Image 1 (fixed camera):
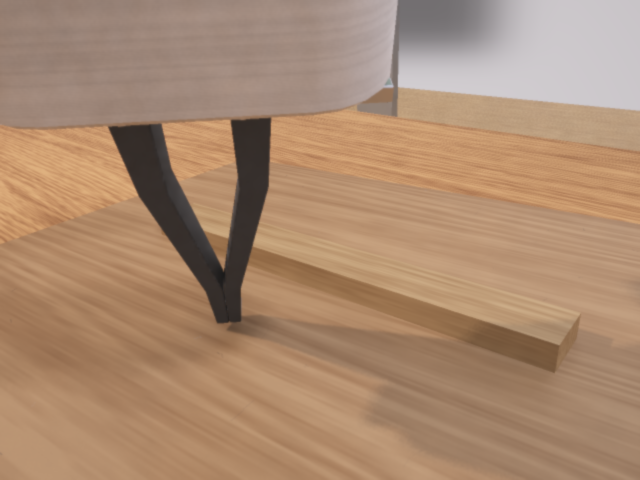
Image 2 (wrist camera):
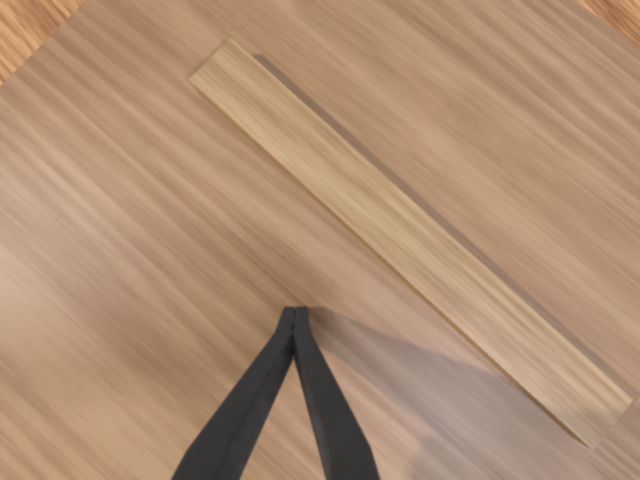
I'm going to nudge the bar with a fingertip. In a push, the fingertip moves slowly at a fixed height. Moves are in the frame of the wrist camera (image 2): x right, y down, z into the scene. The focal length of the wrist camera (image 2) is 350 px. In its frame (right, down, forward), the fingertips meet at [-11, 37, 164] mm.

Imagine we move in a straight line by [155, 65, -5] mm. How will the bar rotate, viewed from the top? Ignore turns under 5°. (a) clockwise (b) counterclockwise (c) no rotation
c

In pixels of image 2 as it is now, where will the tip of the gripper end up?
[638, 465]
